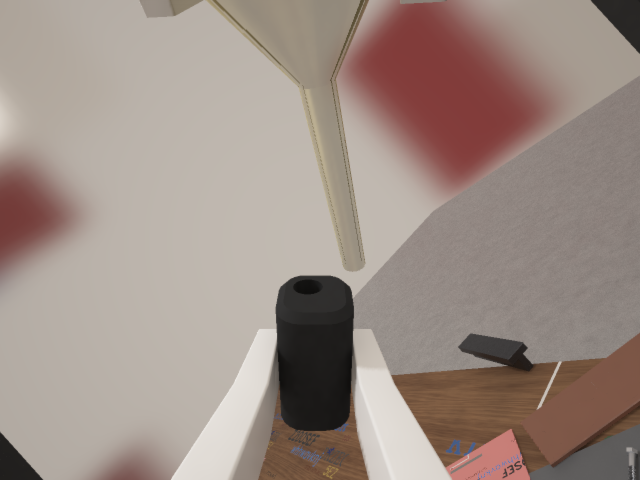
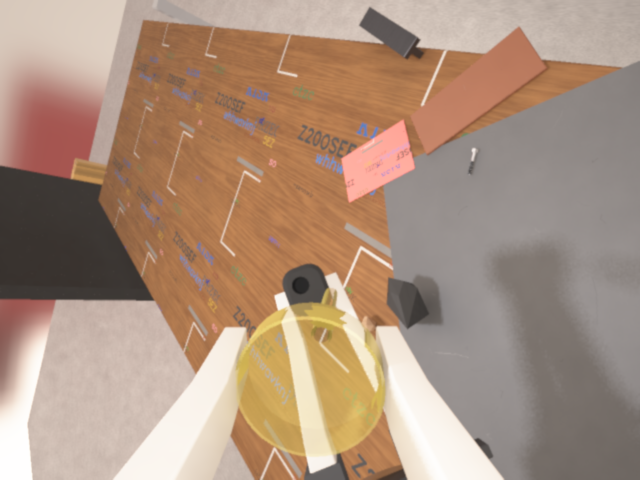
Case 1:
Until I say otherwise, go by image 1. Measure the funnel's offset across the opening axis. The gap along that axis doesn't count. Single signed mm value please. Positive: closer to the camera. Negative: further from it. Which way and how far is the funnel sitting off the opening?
7.9
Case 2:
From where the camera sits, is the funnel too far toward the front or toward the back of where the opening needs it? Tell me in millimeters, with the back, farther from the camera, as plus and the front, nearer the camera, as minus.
-7.9 mm
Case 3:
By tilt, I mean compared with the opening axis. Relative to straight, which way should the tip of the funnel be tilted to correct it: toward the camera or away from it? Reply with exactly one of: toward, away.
toward
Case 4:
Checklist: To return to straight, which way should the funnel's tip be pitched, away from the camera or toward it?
The tip should be pitched 13° toward the camera.
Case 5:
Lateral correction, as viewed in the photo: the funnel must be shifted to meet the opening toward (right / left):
Left
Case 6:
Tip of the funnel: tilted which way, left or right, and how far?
11° to the right
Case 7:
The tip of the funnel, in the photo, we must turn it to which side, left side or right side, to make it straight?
left
